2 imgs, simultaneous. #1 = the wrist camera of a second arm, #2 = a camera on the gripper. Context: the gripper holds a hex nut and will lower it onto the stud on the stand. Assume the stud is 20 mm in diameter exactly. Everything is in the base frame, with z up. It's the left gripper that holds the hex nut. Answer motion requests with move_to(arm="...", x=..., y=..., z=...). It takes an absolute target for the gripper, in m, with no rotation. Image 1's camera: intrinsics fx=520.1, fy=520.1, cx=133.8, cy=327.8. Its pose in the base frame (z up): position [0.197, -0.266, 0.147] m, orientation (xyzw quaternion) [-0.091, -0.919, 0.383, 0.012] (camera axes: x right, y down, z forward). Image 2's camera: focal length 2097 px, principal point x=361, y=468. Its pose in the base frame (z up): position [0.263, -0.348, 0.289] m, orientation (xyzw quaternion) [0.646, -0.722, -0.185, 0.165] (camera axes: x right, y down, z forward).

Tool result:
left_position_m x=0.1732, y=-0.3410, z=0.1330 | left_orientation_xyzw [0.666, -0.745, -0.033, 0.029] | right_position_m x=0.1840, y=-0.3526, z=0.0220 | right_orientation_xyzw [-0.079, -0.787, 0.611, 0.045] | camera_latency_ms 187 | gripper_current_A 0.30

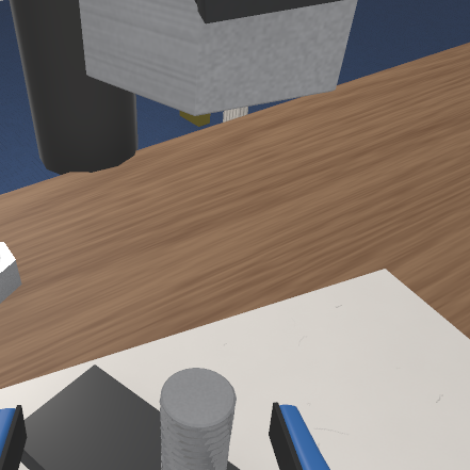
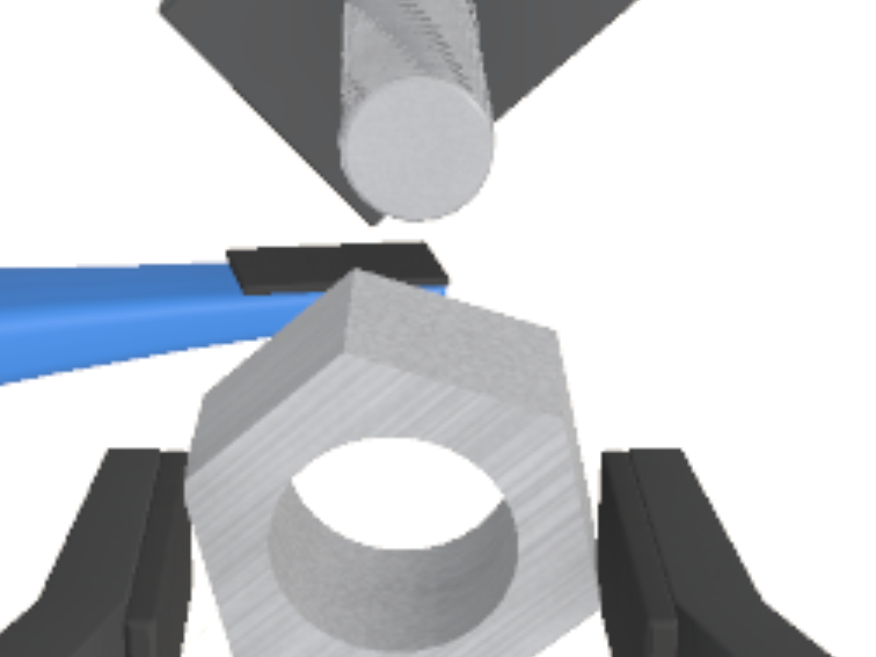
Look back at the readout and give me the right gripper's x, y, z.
x=0.1840, y=-0.3526, z=0.0220
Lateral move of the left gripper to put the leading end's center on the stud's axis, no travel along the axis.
move_to(arm="left", x=0.1714, y=-0.3444, z=0.1330)
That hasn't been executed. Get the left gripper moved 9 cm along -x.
move_to(arm="left", x=0.0832, y=-0.3410, z=0.1330)
